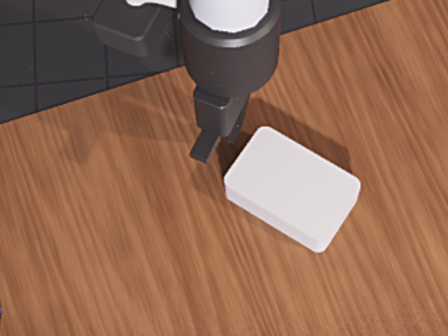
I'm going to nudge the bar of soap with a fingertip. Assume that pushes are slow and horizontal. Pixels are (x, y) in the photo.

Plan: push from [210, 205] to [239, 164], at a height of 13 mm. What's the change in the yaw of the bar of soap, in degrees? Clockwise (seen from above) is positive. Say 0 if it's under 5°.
25
